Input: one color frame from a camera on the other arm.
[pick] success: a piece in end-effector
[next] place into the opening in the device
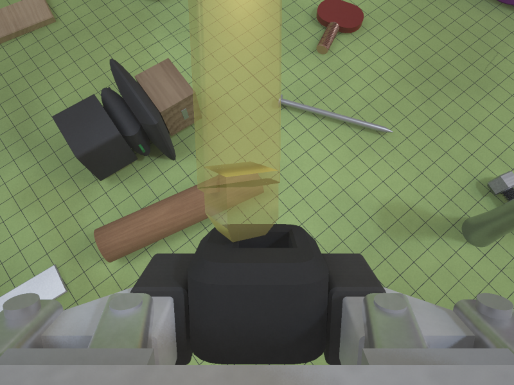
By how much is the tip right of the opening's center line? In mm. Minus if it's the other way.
-4
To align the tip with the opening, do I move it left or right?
Right
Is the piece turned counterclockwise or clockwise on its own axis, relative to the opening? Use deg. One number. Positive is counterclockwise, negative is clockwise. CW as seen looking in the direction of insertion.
30
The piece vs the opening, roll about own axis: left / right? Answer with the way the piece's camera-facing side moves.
Right
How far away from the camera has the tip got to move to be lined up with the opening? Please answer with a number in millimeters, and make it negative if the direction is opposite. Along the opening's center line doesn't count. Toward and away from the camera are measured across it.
2
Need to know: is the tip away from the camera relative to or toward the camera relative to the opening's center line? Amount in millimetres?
Toward, 2 mm
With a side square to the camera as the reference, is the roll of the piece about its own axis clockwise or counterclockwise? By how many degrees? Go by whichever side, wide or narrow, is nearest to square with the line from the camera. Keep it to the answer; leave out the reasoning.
Counterclockwise, 27°
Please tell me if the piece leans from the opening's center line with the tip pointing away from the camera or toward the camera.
Away
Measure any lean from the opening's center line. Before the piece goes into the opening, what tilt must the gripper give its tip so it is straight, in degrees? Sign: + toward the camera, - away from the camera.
+3°
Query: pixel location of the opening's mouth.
[264, 237]
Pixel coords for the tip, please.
[241, 232]
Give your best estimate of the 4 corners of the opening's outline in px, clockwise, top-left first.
[238, 229], [289, 229], [293, 246], [235, 246]
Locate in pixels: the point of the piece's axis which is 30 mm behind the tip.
[237, 57]
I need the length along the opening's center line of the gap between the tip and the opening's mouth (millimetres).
2 mm
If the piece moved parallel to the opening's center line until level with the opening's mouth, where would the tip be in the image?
[241, 241]
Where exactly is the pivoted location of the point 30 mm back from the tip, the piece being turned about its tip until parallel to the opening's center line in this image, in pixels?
[239, 59]
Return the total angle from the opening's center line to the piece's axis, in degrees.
3°
